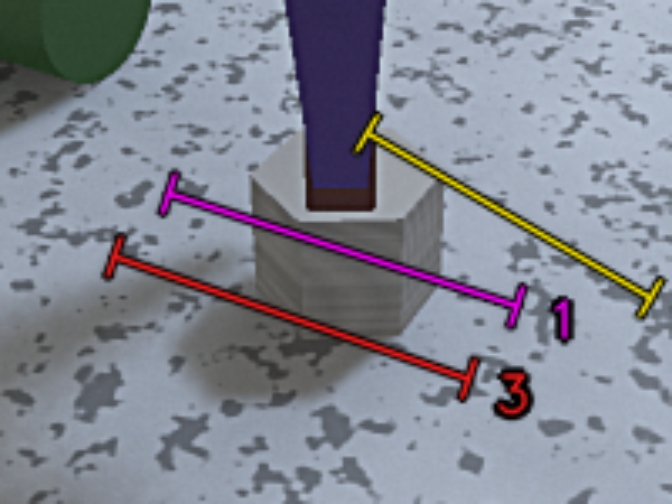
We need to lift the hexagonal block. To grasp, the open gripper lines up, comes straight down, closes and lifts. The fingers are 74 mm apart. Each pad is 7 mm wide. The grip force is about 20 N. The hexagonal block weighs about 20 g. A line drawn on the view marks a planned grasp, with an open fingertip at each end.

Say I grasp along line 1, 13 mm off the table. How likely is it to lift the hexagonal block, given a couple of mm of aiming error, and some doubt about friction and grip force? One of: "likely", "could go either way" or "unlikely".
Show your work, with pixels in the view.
Open fingertips: (169, 193) and (516, 306)
Way in: clear.
The fingers overlap it by 13 mm from their tips.
Width at the pads: 30 mm
Once gripped, the pads press on it head-on.
Weight: about 20 g
Center of mass: (348, 230), 6 mm horizontally from the middle of where it's gripped
The pads can hold that.
Answer: likely
